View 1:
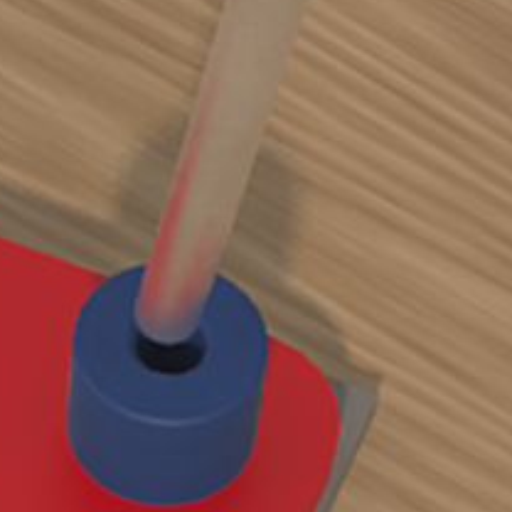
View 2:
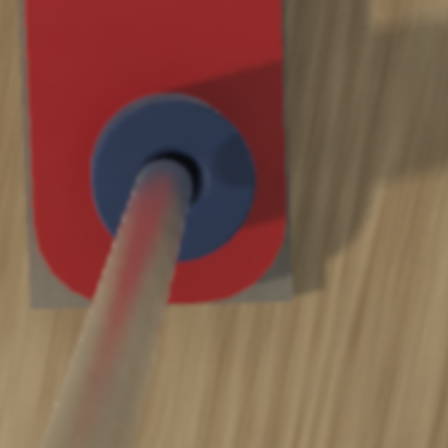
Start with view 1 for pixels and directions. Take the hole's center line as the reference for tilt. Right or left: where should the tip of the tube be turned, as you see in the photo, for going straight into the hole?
right
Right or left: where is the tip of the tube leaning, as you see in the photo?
left
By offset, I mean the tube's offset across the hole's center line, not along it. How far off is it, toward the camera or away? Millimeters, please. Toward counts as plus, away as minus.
+1.3 mm
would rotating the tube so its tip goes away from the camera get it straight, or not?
no
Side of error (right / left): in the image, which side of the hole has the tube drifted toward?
Left
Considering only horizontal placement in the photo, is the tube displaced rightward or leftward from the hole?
It's displaced leftward.
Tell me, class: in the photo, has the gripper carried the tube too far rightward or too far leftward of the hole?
It has carried it too far leftward.
